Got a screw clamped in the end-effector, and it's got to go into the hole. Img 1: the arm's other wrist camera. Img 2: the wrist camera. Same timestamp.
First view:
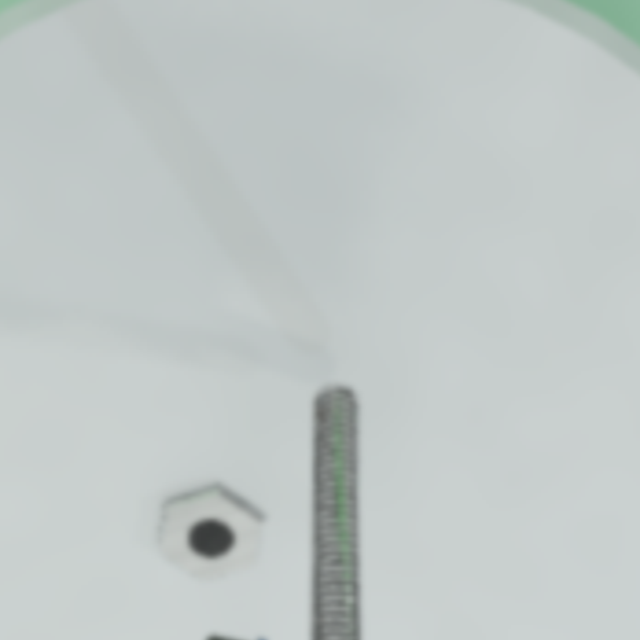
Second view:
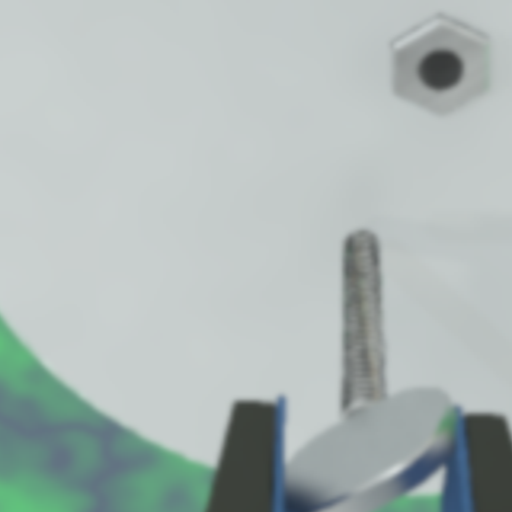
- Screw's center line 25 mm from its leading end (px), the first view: (335, 596)
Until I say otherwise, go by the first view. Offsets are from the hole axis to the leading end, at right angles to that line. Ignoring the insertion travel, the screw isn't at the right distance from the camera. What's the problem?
It's too close to the camera.
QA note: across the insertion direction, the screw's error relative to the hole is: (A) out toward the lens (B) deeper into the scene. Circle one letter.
A
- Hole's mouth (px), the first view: (211, 538)
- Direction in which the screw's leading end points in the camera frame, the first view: [0.07, -0.67, 0.74]
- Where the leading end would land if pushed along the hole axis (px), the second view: (360, 231)
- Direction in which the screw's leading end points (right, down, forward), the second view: [0.08, -0.49, 0.87]
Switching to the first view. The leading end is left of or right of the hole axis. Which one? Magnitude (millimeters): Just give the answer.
Right, 10.8 mm
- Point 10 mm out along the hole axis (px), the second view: (446, 119)
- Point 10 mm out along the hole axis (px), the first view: (207, 603)
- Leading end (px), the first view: (336, 400)
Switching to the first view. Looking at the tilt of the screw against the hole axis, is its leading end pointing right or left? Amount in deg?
Right, 1°
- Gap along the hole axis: 2.6 mm
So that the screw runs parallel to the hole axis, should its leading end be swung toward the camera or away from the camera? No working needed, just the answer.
Away
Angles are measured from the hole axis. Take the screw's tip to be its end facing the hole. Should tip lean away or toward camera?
away
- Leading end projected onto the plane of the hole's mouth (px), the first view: (335, 384)
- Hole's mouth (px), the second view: (440, 70)
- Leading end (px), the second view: (361, 245)
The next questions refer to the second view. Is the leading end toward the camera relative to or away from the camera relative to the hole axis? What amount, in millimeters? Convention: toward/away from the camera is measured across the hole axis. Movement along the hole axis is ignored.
Away, 17.4 mm
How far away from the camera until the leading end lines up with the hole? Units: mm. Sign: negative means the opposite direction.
-17.4
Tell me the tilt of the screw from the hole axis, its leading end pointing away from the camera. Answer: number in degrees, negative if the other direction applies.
6
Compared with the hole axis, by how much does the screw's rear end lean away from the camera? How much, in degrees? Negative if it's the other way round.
-6
